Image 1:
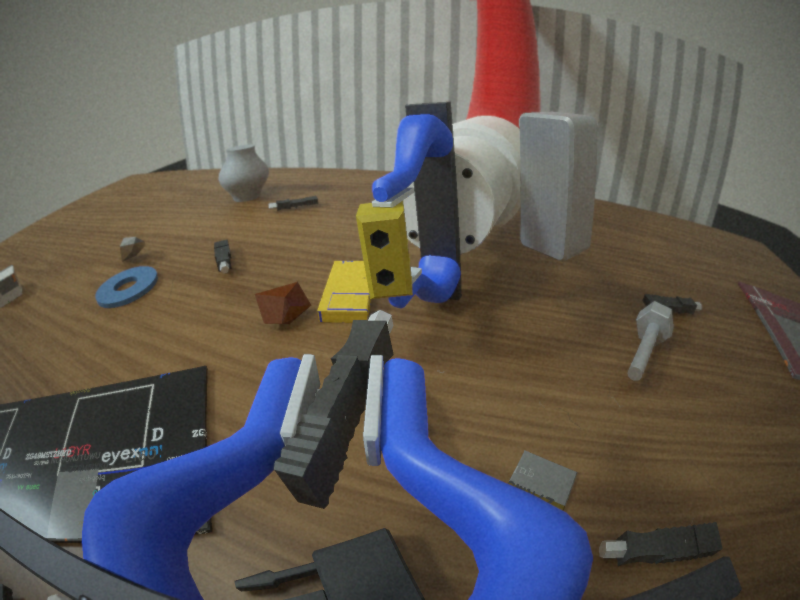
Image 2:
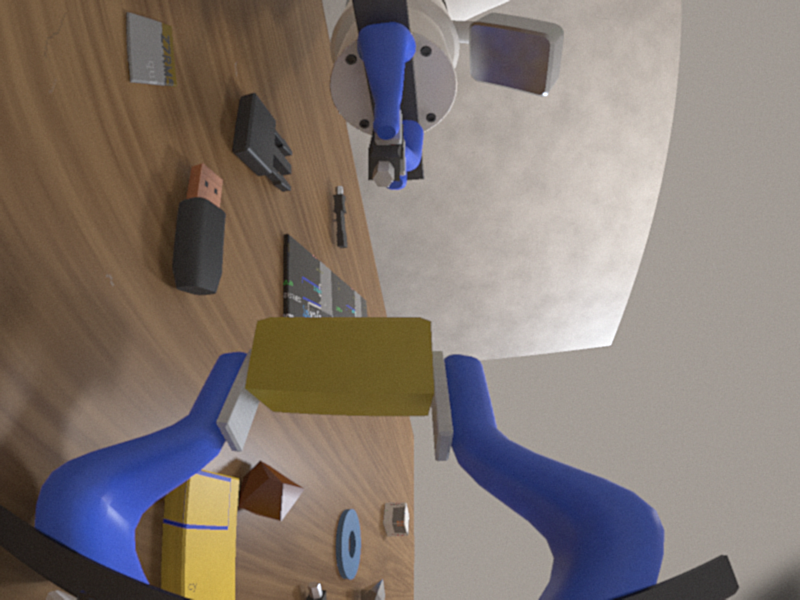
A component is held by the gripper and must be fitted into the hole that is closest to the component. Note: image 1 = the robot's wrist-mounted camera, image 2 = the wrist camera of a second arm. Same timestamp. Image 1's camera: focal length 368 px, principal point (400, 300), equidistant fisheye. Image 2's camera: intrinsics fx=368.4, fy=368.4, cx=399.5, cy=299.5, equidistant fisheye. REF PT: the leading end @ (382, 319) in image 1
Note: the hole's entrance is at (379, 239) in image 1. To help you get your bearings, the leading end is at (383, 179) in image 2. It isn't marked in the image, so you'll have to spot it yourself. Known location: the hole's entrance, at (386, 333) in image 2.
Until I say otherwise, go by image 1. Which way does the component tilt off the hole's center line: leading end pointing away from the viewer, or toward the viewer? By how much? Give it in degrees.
3° toward
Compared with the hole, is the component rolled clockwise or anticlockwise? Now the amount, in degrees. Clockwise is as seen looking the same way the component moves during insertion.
3° anticlockwise
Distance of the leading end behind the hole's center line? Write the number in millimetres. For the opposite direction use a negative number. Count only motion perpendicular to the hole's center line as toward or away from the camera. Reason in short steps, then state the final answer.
Image 1: leading end at (382, 319), hole at (379, 239)
Image 2: leading end at (383, 179), hole at (386, 333)
Let g be the gap along the axis, d the offset away from image 1's camera, and s the offset to the right in image 1
s ≈ 3.2 mm
In image 1 it looks 18.8 mm out along the axis: 0.39 g + 0.92 d - 0.03 s = 18.8
In image 2 it looks 42.7 mm out along the axis: 0.89 g - 0.12 d + 0.43 s = 42.7
Solving: g = 46.5 mm, d = 0.8 mm
So: 0.8
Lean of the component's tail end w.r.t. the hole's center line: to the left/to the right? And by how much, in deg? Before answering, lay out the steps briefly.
Leading end at (382, 319)
30 mm back along its center line: (336, 414)
If it were straight, that would be at (375, 416)
The difference has a component of 39.6 px to the left
At about 5.61 px/mm, that's 39.6 / 5.61 = 7.1 mm
Its tail end leans asin(7.1 / 30) = 14° that way, so its leading end points to the right
So: 14° left
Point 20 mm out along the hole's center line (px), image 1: (376, 264)
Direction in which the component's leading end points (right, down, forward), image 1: [0.24, -0.53, 0.81]
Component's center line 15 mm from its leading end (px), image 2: (385, 159)
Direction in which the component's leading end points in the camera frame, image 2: [-0.01, 0.70, -0.72]
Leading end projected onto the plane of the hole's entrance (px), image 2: (376, 327)
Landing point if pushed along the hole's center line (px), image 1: (388, 243)
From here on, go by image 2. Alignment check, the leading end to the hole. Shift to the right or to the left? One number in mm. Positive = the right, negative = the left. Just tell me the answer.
2.0
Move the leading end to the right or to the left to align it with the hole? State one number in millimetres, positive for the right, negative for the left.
2.0
